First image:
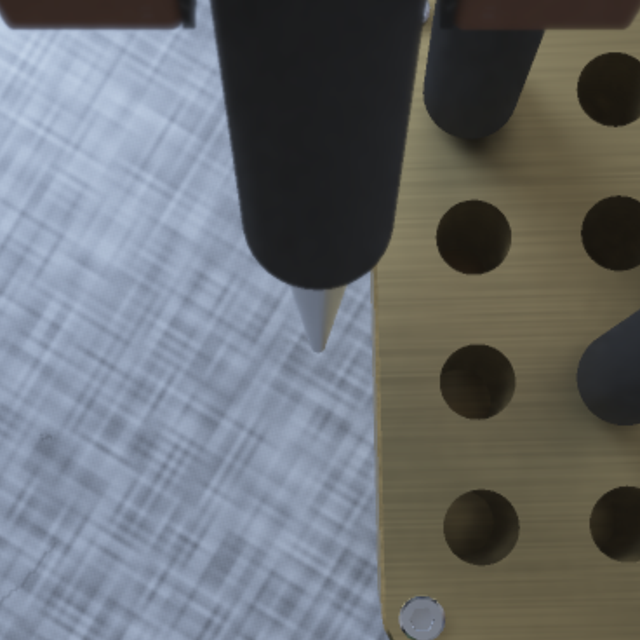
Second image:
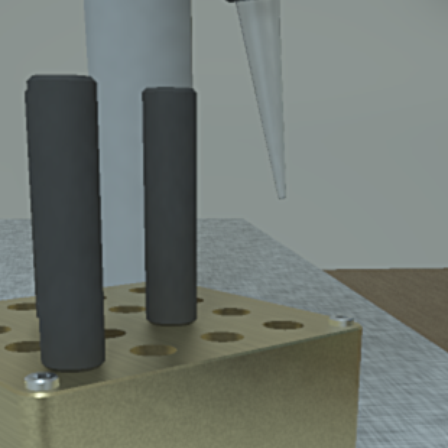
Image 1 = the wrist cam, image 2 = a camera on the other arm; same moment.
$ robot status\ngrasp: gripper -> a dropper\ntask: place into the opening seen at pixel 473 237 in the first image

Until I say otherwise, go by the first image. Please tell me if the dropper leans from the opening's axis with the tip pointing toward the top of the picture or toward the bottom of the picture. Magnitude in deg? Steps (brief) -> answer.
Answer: Tip at (318, 345)
50 mm back along its center line: (318, 166)
If it were straight, that would be at (296, 275)
The difference has a component of 110.6 px toward the top of the picture
At about 12.67 px/mm, that's 110.6 / 12.67 = 8.7 mm
Its top leans asin(8.7 / 50) = 10° that way, so its tip points toward the bottom of the picture
So: 10 degrees down

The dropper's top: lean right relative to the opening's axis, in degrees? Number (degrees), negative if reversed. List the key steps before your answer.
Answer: Tip at (318, 345)
50 mm back along its center line: (318, 166)
If it were straight, that would be at (296, 275)
The difference has a component of 20.8 px right
At about 12.71 px/mm, that's 20.8 / 12.71 = 1.6 mm
Its top leans asin(1.6 / 50) = 2° that way, so its tip points left
So: 2

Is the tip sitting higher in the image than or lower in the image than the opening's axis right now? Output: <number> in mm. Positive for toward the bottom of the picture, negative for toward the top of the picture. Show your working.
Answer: Tip at (318, 345), opening at (473, 237)
Gap along the axis ≈ 33.7 mm
Pushed straight in, it lands at (326, 372)
Its miss has a component of 134.4 px toward the bottom of the picture
Scale that way ≈ 7.2 px/mm
Offset = 134.4 / 7.2 = 18.7 mm
So: 18.7

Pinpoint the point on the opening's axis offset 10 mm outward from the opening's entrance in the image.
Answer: (479, 223)

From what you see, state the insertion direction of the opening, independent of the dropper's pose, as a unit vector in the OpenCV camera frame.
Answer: [0.03, 0.04, 1.00]

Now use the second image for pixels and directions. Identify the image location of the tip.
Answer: (282, 198)

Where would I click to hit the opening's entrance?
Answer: (153, 350)

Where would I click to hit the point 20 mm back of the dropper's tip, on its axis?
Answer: (269, 97)

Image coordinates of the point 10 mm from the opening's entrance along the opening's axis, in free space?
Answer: (152, 305)

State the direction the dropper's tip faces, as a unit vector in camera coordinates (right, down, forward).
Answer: [0.15, 0.93, 0.34]

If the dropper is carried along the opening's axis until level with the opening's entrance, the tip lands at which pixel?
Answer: (277, 356)

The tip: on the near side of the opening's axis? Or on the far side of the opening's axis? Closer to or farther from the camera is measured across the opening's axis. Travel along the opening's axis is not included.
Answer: near side
